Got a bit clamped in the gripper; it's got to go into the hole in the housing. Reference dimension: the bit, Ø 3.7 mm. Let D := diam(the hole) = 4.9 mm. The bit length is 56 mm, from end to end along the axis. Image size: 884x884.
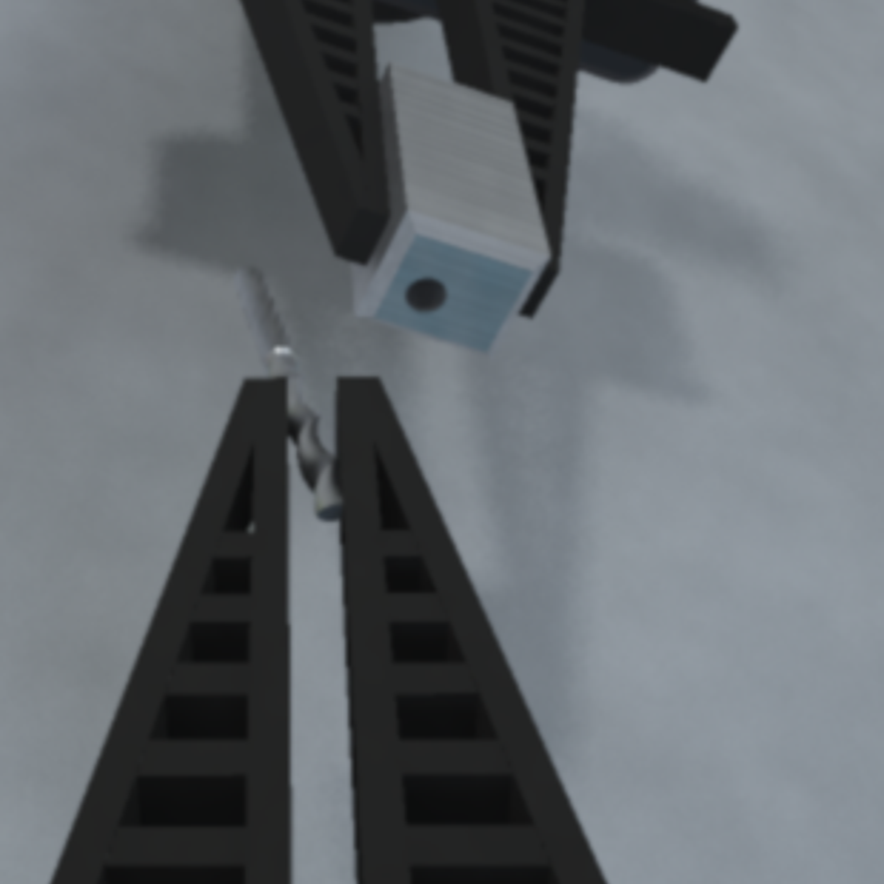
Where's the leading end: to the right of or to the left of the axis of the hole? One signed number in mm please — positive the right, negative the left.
-20.4
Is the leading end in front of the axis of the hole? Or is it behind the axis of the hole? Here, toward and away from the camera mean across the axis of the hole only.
in front
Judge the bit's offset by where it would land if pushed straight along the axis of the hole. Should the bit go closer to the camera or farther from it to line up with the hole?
Farther
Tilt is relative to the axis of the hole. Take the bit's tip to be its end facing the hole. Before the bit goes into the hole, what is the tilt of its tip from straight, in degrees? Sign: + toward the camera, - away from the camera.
-14°
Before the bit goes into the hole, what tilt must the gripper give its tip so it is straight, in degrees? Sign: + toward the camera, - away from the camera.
+14°
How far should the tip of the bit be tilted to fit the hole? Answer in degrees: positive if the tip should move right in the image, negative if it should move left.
+9°
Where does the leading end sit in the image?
(248, 280)
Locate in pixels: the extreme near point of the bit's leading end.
(247, 265)
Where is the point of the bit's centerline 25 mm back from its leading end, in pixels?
(281, 365)
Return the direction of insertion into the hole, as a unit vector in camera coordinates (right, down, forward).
[0.01, -0.56, 0.83]
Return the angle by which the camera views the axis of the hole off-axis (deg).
36
